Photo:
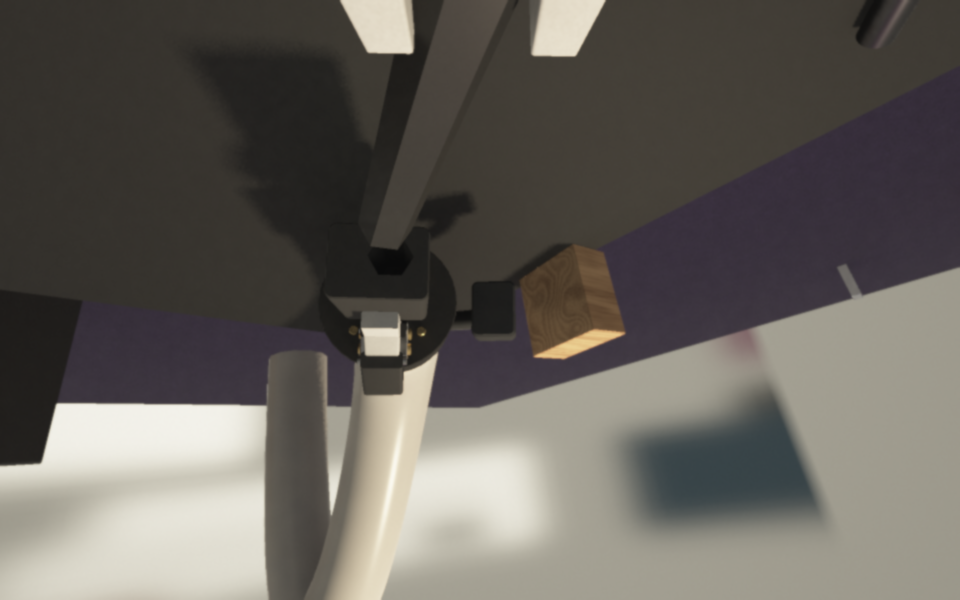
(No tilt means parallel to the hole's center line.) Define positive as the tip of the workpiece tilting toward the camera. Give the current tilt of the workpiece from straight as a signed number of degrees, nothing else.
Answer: 3

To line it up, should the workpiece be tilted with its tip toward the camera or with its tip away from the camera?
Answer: Tilt it 3° with its tip away from the camera.

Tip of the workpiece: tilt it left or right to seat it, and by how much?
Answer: Right by 14°

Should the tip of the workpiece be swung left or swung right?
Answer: It should be swung right.

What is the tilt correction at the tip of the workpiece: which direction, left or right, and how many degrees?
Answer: Right, 14°
